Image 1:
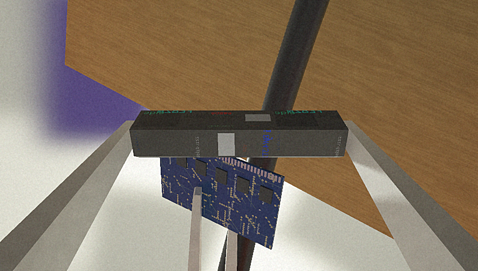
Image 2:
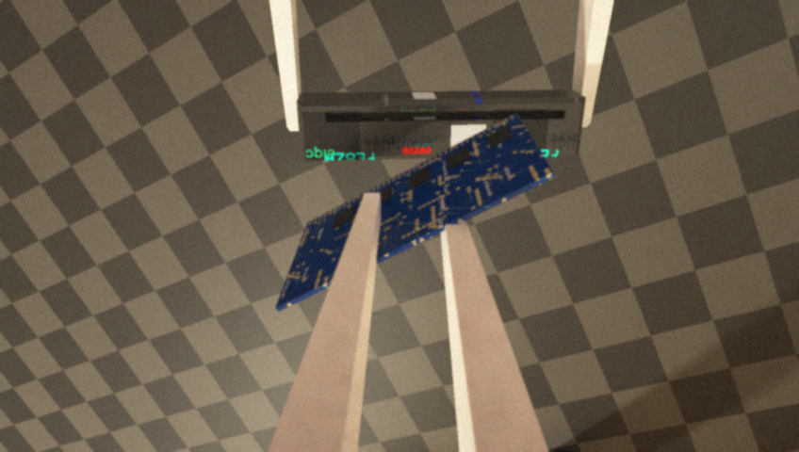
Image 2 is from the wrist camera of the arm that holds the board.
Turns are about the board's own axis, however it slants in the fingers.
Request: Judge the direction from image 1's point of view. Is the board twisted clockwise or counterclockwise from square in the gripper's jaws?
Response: Clockwise
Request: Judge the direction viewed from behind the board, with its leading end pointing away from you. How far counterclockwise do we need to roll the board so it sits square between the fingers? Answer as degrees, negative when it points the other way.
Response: -30
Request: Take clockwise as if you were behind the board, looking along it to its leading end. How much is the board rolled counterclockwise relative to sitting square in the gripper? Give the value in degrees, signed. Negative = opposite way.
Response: 30
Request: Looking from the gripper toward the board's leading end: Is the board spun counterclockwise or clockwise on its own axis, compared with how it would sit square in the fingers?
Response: Counterclockwise
